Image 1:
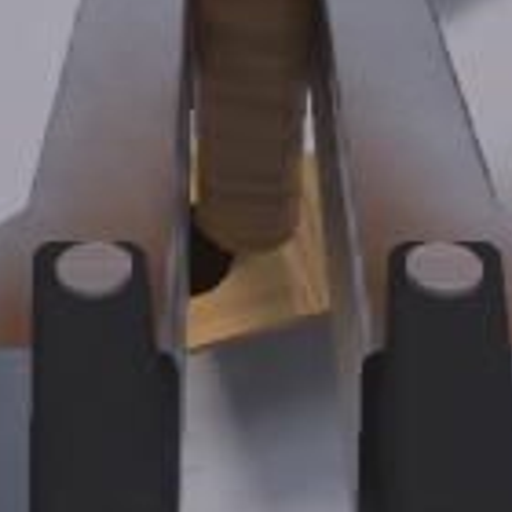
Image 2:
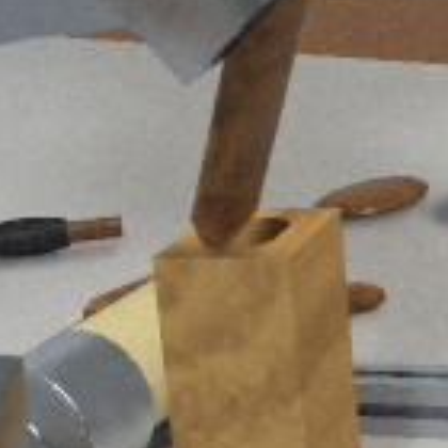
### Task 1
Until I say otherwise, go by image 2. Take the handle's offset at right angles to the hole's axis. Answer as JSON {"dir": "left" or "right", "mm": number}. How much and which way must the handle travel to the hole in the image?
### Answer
{"dir": "right", "mm": 4.0}

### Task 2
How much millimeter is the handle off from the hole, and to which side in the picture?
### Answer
4.0 mm to the left

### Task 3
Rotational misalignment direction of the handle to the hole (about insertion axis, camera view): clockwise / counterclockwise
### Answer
clockwise

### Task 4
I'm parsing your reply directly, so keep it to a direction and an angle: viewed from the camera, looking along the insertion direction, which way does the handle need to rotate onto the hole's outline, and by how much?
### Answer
counterclockwise 19°

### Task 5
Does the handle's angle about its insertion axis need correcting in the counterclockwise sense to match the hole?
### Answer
Yes.

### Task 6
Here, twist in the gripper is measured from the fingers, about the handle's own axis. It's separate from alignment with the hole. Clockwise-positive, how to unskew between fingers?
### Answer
-7°

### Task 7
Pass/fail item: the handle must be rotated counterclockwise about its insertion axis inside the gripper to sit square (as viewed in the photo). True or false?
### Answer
True

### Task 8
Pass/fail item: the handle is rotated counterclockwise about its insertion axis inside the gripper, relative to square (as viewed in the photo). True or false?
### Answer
False

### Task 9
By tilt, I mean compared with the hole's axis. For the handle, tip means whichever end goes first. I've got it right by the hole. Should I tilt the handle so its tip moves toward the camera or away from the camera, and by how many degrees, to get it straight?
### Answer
Tip toward the camera, 27°

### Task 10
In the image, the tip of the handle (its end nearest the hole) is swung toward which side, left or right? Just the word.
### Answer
left

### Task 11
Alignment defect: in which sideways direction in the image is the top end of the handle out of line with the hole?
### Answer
Right

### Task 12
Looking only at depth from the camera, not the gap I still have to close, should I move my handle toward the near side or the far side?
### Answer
Toward the far side.

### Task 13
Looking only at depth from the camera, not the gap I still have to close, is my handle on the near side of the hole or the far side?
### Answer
It's on the near side.
